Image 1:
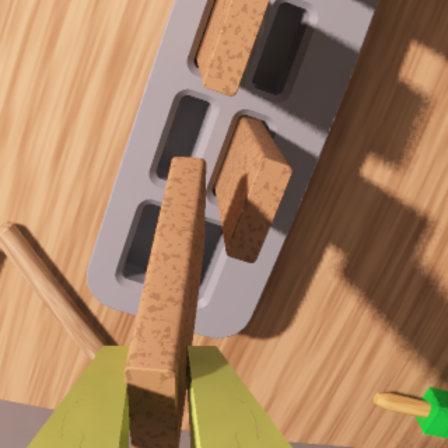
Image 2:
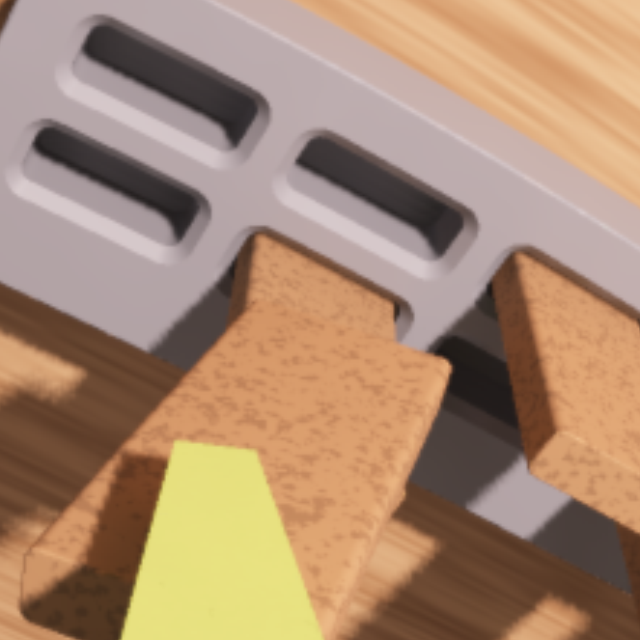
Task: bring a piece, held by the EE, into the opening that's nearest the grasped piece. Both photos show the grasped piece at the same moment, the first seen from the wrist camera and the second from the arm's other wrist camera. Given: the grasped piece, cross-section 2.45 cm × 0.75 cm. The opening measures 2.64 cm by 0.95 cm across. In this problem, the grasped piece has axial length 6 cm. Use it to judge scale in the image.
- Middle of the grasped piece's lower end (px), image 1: (188, 204)
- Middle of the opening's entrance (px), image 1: (183, 142)
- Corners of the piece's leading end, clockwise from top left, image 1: (171, 156), (206, 157), (204, 248), (172, 246)
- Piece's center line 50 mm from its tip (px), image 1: (160, 374)
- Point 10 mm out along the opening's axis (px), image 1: (183, 150)
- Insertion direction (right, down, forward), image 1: [0.03, -0.33, 0.94]
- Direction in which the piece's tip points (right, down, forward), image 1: [0.13, -0.56, 0.82]
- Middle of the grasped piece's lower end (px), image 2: (344, 356)
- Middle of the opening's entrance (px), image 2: (376, 205)
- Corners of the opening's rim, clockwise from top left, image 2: (313, 136), (471, 224), (435, 272), (280, 188)
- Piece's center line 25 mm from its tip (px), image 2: (284, 446)
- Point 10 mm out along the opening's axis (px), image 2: (378, 235)
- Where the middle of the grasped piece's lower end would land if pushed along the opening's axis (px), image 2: (344, 206)
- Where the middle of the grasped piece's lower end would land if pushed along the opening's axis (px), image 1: (187, 157)
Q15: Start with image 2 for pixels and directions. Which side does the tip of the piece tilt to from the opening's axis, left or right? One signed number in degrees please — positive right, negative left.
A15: 13
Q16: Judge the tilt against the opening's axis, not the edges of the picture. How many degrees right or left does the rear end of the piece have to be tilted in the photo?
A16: 13° right.
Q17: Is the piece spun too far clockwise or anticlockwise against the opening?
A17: anticlockwise
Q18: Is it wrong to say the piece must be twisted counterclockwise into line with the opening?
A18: Yes
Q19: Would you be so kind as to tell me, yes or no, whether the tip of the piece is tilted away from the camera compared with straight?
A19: Yes
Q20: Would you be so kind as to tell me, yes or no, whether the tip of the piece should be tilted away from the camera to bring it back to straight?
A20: No
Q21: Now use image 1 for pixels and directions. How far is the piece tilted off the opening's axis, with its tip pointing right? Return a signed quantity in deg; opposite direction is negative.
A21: 6
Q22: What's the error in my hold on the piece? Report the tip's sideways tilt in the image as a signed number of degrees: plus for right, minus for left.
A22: 6°
